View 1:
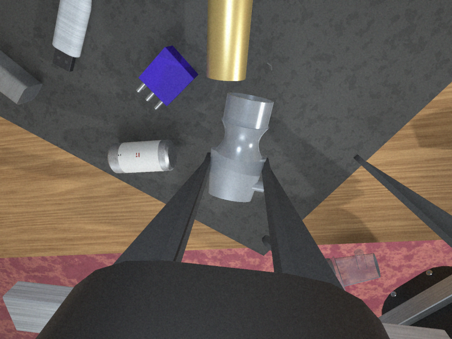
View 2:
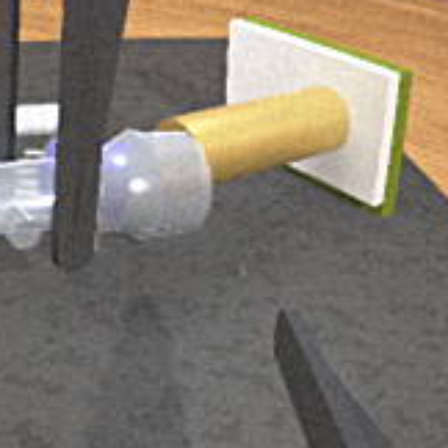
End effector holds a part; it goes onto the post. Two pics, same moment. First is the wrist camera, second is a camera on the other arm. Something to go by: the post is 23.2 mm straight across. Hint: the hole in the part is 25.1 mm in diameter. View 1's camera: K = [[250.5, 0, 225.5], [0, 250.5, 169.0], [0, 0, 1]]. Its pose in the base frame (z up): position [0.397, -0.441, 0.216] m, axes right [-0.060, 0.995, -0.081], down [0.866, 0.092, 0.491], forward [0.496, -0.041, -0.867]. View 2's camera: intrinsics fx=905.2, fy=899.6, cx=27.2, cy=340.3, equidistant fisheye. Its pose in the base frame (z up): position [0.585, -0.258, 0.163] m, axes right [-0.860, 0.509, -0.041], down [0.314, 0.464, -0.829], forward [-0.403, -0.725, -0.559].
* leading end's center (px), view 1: (250, 97)
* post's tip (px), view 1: (226, 77)
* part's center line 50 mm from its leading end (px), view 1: (235, 170)
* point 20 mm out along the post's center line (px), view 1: (224, 110)
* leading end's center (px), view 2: (182, 182)
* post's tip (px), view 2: (175, 156)
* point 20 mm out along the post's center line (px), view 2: (121, 171)
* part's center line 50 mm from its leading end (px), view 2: (18, 197)
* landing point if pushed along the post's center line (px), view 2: (210, 174)
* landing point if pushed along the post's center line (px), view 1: (252, 79)
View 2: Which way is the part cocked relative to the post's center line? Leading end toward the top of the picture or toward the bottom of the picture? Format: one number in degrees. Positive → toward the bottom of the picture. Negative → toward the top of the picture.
9
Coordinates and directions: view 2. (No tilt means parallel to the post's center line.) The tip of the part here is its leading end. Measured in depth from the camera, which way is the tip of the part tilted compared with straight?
Toward the camera
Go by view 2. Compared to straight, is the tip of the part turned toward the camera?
Yes
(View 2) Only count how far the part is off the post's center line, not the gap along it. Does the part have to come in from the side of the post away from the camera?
No
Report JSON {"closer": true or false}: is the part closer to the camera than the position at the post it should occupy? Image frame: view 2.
{"closer": true}
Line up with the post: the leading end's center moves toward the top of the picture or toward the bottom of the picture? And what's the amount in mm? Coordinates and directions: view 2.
up, 7.8 mm
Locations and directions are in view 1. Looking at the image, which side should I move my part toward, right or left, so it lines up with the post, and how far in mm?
Left, 15.8 mm
